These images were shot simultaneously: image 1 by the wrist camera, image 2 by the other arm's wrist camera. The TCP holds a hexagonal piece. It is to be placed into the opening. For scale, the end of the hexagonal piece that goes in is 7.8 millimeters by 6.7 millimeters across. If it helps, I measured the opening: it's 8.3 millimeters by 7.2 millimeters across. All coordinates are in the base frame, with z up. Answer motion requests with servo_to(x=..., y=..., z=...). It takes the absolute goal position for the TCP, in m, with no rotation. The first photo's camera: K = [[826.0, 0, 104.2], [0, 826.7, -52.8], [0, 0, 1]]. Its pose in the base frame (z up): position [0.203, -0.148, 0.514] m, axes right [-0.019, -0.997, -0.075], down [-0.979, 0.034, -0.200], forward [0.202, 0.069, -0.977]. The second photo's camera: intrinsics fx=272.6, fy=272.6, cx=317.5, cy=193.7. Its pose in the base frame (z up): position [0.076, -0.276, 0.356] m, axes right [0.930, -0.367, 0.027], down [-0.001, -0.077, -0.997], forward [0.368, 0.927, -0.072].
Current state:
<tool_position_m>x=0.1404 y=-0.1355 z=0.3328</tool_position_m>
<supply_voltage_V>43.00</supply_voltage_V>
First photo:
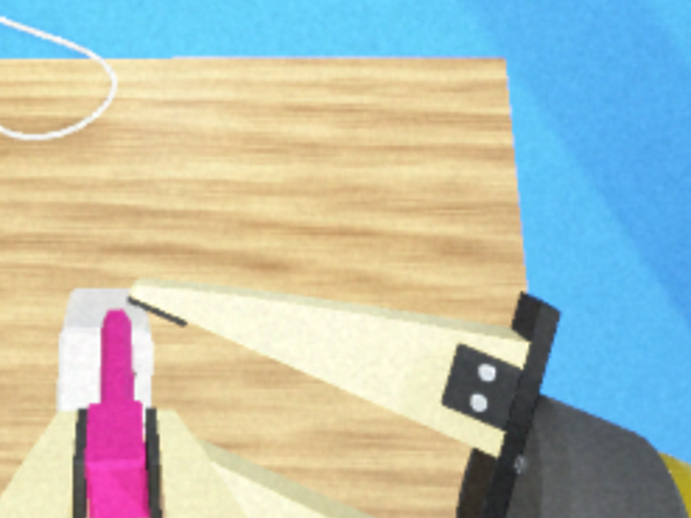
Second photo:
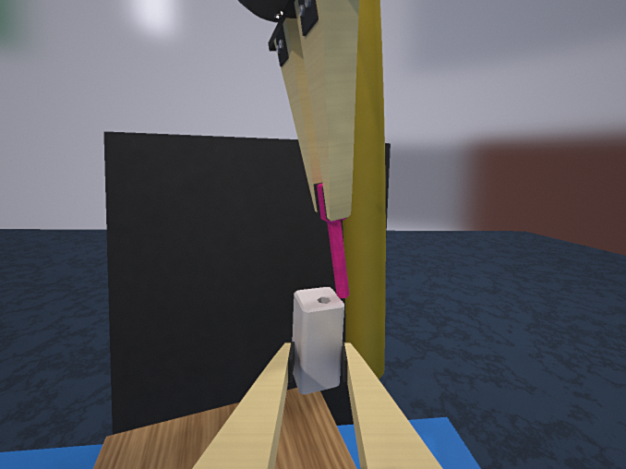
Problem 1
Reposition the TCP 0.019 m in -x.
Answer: servo_to(x=0.1214, y=-0.1355, z=0.3328)

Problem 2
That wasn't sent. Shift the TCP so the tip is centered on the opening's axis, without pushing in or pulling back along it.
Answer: servo_to(x=0.1276, y=-0.1361, z=0.3327)
